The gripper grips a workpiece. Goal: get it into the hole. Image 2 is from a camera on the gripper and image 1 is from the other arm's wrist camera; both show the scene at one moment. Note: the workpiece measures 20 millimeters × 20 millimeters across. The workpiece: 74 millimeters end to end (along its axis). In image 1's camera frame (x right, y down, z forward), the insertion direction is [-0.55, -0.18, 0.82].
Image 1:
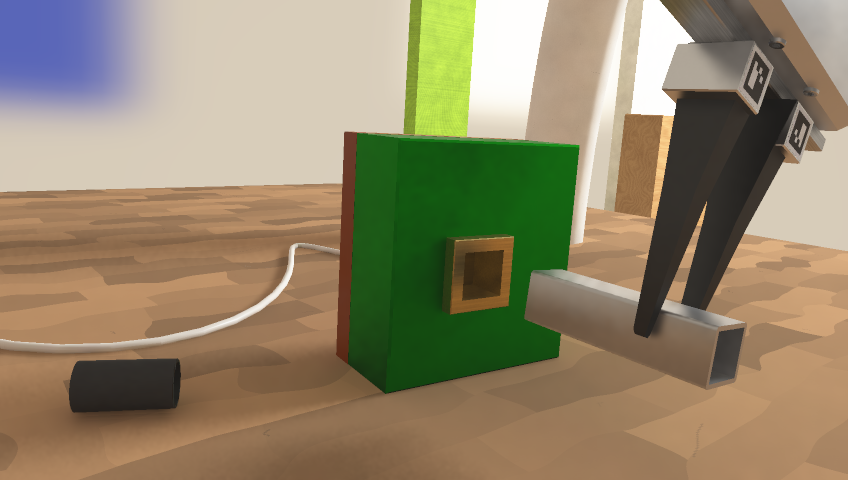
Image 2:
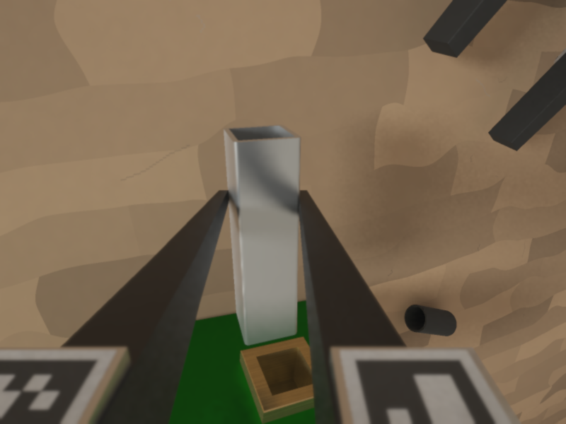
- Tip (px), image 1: (544, 294)
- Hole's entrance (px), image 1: (483, 275)
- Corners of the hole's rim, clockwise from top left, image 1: (465, 252), (503, 249), (500, 295), (462, 300)
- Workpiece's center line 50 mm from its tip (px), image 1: (656, 331)
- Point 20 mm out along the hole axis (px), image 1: (514, 286)
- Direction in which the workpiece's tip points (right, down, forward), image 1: [-0.63, -0.18, 0.76]
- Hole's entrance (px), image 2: (286, 369)
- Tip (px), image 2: (265, 321)
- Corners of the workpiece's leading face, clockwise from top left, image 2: (235, 309), (282, 300), (297, 334), (245, 346)
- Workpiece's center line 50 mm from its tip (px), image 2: (262, 205)
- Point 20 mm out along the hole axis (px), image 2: (291, 332)
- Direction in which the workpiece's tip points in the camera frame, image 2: [0.00, 0.91, 0.41]
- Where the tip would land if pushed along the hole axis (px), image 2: (260, 370)
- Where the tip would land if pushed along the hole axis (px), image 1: (502, 278)

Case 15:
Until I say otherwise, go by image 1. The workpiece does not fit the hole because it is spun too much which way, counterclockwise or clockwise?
clockwise

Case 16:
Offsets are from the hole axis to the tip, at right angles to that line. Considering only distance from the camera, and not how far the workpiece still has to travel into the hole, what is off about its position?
It is too far from the camera

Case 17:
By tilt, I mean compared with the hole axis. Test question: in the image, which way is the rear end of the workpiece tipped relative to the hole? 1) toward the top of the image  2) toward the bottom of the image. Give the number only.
1

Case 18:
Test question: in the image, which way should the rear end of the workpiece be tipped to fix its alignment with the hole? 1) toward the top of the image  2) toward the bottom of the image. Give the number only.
2

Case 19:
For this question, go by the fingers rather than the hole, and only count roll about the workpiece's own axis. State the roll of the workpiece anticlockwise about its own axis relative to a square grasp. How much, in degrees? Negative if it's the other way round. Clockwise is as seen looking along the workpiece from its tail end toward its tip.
17

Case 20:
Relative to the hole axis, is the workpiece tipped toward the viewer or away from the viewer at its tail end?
Away

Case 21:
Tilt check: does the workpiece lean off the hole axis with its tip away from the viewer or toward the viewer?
Toward
